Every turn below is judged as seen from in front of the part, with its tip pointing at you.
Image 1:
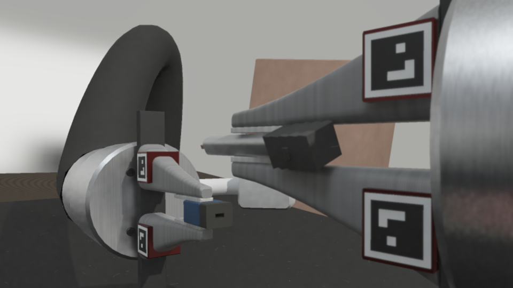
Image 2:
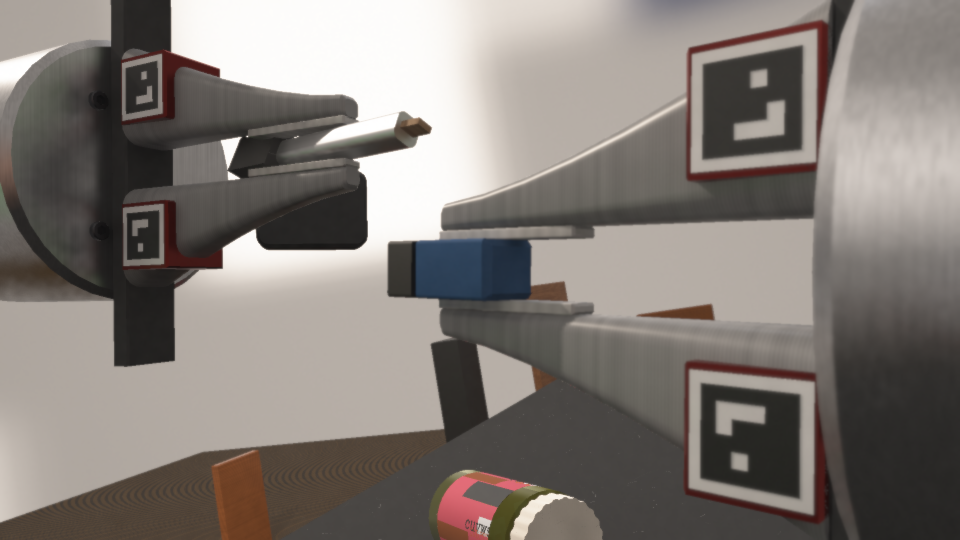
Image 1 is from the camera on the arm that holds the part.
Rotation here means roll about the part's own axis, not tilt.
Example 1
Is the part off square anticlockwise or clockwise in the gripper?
clockwise
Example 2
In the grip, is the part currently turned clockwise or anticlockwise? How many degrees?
clockwise, 23°
